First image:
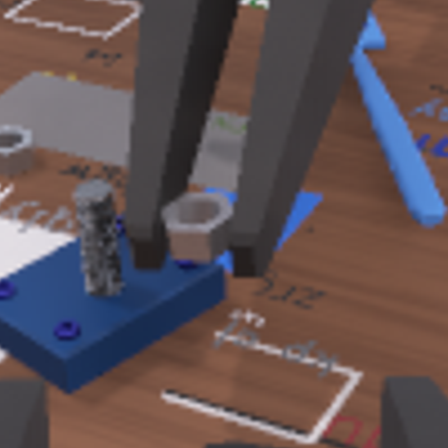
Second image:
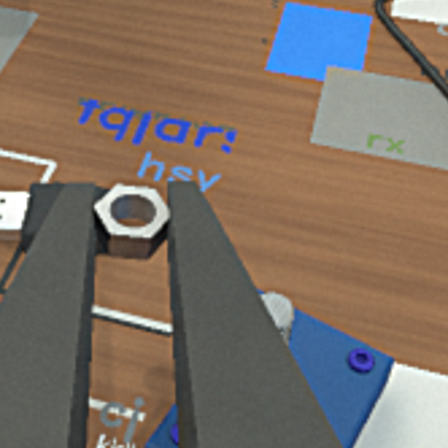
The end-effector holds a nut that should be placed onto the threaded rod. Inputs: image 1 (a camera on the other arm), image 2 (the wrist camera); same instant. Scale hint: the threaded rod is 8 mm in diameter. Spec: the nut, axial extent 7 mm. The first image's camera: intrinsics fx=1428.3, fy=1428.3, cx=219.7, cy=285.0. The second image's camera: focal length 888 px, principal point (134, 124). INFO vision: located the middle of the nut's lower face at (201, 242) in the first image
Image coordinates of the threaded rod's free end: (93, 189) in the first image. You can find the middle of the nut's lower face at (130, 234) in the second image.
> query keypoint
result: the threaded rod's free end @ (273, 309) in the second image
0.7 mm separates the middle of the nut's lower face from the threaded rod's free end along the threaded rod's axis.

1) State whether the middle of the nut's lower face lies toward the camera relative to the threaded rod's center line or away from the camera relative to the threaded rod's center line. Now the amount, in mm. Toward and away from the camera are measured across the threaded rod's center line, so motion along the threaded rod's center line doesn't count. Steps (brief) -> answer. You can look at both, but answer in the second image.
The second image: bottom at (130, 234), threaded rod at (273, 309)
The first image: bottom at (201, 242), threaded rod at (93, 189)
Let g be the gap along the axis, d the offset away from the second image's camera, and s the offset to the right in the second image
s ≈ -27.5 mm
In the second image it looks 8.5 mm out along the axis: 0.61 g + 0.79 d + 0.11 s = 8.5
In the first image it looks -11.9 mm out along the axis: 0.86 g - 0.46 d + 0.22 s = -11.9
Solving: g = 0.7 mm, d = 14.0 mm
Answer: away, 14.0 mm
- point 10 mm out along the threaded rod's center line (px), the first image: (88, 145)
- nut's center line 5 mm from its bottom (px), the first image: (198, 219)
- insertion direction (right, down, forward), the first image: [0.04, 0.82, 0.57]
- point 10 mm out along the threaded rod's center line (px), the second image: (278, 274)
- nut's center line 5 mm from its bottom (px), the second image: (132, 217)
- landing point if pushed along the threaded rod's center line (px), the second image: (130, 237)
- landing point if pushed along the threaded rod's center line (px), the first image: (202, 245)
